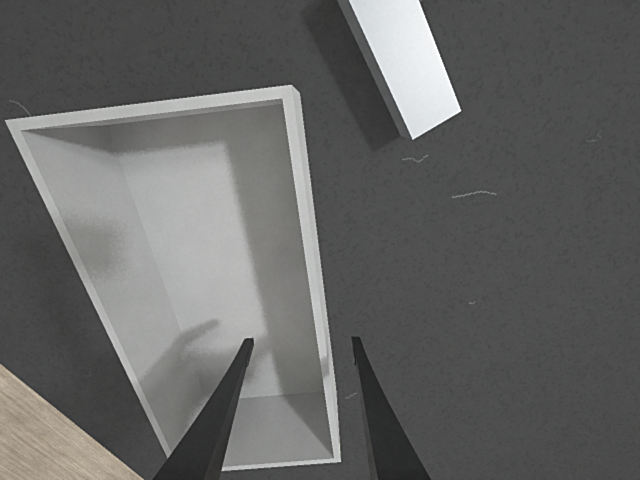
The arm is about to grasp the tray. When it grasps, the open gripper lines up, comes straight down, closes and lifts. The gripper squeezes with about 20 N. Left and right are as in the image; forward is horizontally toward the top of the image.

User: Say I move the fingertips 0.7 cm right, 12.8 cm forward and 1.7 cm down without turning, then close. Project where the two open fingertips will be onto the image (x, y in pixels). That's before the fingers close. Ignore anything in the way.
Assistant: [251, 73] and [374, 71]

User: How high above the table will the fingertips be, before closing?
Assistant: 3.1 cm

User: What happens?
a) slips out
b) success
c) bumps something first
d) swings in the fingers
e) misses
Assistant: e

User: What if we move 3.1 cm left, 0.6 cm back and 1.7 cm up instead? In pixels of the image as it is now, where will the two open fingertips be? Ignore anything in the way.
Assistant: [184, 375] and [290, 373]

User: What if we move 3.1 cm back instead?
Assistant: [258, 383] and [348, 382]

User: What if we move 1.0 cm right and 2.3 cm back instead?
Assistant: [275, 373] and [367, 371]

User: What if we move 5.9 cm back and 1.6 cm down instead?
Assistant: [266, 393] and [344, 392]

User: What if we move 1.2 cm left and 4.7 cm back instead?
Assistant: [240, 403] and [327, 402]

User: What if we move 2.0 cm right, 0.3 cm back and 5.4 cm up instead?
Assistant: [279, 447] and [417, 445]

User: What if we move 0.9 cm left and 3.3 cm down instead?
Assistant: [250, 304] and [332, 303]

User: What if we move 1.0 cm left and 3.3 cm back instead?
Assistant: [242, 385] and [332, 384]
